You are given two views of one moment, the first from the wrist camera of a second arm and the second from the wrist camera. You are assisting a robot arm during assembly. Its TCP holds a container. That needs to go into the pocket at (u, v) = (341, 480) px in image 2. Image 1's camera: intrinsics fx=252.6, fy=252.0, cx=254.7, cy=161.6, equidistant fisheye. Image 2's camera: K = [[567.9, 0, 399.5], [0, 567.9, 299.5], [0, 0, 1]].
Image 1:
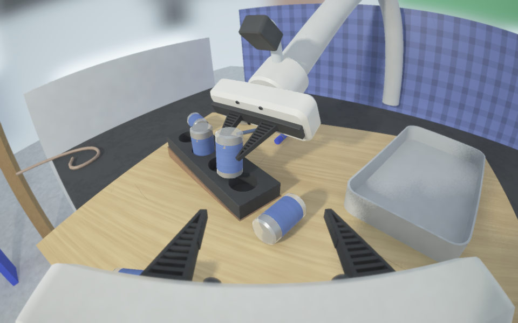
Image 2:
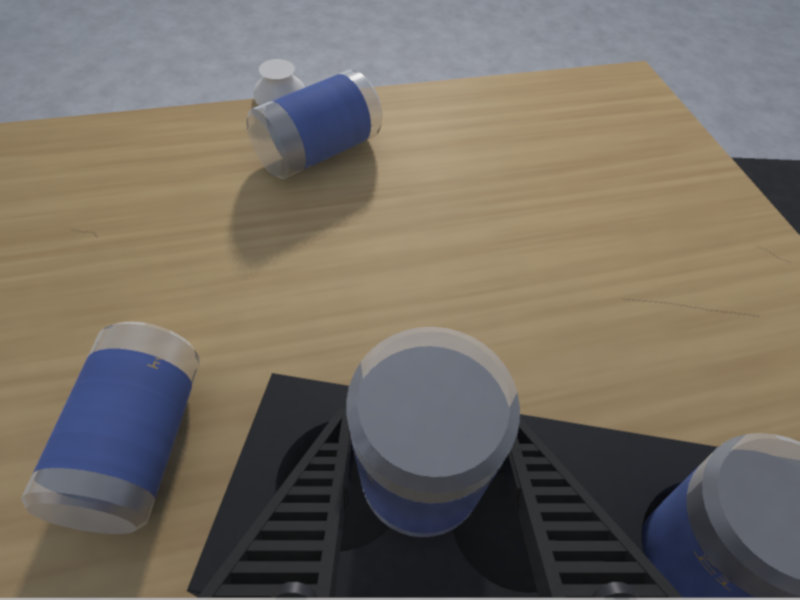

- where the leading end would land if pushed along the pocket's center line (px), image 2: (421, 478)
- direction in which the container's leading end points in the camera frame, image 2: [-0.01, 0.51, 0.86]
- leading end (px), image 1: (229, 172)

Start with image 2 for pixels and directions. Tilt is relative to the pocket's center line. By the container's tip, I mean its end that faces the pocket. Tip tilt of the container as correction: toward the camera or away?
As correction, the tip should be tilted 7° toward the camera.

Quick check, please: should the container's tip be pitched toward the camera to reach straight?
Yes
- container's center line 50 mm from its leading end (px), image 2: (433, 401)
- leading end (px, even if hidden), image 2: (421, 473)
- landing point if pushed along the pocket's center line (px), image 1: (230, 174)
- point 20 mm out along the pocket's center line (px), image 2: (330, 448)
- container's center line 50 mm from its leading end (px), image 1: (229, 132)
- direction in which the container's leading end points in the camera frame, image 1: [-0.03, 0.88, 0.48]
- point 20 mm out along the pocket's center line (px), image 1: (242, 167)
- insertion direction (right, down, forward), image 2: [0.04, 0.61, 0.79]
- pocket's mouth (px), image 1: (243, 181)

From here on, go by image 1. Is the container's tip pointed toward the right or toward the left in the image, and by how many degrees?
Toward the left, 3°

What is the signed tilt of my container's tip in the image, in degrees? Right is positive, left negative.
-3°

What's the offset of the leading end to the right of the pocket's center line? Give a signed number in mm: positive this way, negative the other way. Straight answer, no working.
-14

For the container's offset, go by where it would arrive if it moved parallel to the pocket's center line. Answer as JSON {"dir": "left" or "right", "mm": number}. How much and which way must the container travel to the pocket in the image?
{"dir": "right", "mm": 14}
